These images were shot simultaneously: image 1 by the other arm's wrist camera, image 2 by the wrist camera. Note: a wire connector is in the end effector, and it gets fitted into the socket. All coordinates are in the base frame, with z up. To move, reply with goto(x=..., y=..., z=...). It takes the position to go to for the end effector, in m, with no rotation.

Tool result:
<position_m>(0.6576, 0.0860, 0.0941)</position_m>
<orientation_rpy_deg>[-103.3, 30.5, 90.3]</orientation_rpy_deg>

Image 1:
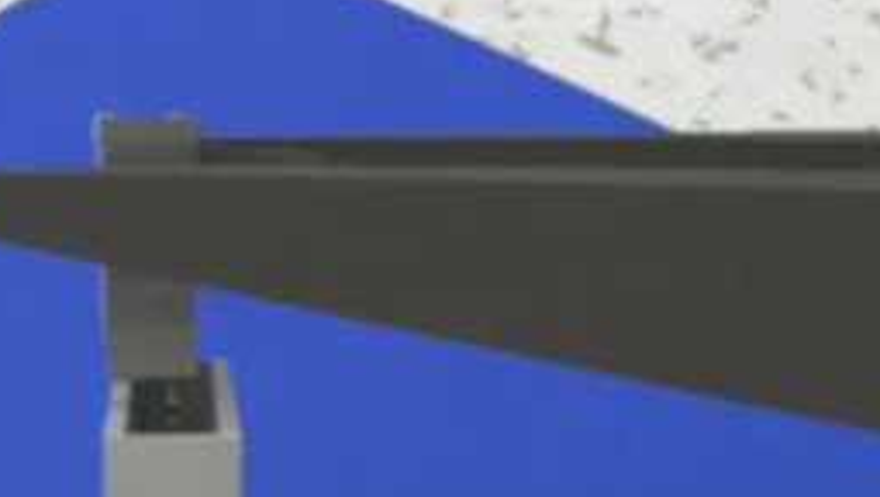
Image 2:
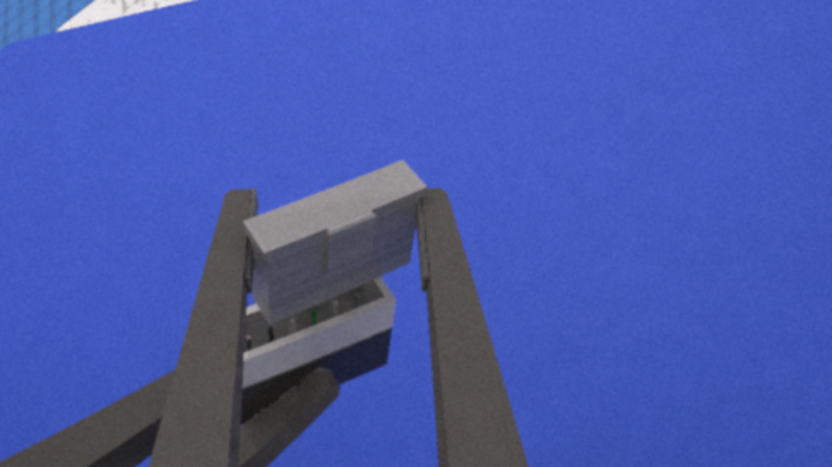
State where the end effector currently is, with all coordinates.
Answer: (0.6576, 0.0860, 0.0941)
